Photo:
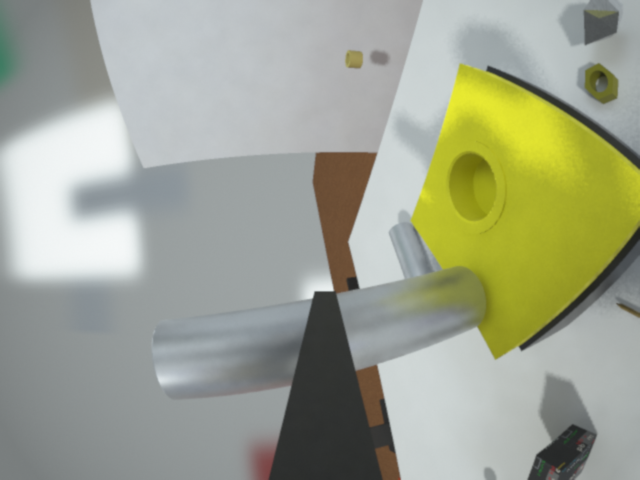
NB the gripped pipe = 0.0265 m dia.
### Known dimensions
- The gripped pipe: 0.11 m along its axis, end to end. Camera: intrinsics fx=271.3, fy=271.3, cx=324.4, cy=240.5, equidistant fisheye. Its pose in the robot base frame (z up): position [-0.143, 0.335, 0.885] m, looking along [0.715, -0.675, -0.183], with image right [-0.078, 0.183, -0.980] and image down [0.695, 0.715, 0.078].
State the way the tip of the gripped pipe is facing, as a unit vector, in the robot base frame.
[0.00, -0.09, -1.00]
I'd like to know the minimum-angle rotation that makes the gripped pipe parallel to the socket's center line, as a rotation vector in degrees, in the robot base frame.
[0, 0, 0]
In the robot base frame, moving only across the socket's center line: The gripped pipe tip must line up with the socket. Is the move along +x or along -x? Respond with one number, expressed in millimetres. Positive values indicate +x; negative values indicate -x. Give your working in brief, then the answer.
Move toward the bottom of the picture ≈ -42.4 mm, along [0.59, 0.80, -0.07]
Move to the far side ≈ -10.1 mm, along [0.81, -0.59, 0.05]
x: -42.4 × 0.59 + -10.1 × 0.81 = -33.2 mm
=> -33.2
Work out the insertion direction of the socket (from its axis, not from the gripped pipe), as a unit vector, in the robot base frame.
[0.00, -0.09, -1.00]
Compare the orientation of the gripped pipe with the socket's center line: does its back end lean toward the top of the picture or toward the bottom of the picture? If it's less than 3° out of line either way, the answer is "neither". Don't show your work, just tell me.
neither
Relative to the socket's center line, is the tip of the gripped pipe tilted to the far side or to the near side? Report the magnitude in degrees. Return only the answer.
0°
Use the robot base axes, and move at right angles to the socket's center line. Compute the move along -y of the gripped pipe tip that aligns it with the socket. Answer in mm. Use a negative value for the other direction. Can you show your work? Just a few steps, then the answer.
Move toward the bottom of the picture ≈ -42.4 mm, along [0.59, 0.80, -0.07]
Move to the far side ≈ -10.1 mm, along [0.81, -0.59, 0.05]
y: -42.4 × 0.8 + -10.1 × -0.59 = -28.0 mm
=> 28.0
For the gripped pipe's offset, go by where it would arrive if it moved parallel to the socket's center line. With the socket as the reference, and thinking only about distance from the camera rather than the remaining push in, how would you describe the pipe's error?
Further from the camera than the target
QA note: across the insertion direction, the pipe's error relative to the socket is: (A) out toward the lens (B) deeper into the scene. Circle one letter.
B
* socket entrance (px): (469,187)
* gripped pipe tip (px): (462,298)
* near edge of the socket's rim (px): (492,176)
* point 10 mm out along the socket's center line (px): (451,188)
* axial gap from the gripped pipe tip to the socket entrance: 6.1 mm
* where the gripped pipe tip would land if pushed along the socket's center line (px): (473,294)
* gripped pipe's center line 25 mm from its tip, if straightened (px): (412,314)
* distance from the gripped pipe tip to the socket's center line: 43.6 mm
